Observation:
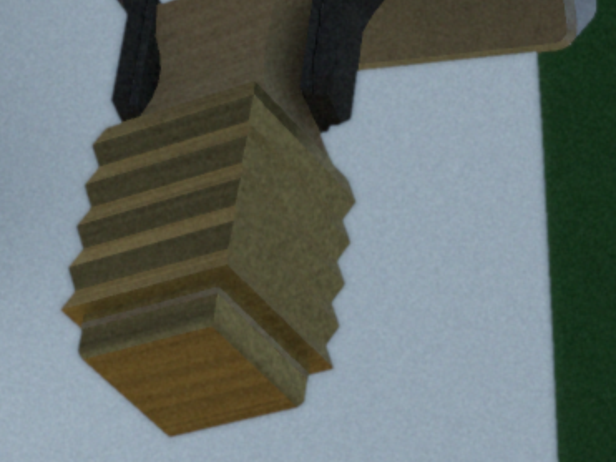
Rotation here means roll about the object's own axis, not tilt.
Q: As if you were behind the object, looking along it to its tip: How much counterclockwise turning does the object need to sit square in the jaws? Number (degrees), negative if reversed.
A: +16

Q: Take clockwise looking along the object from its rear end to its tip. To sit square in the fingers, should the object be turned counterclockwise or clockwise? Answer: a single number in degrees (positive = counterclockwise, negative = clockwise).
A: +16

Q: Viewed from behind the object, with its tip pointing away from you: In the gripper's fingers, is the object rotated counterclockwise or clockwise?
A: Clockwise

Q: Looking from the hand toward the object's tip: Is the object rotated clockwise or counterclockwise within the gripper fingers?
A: Clockwise
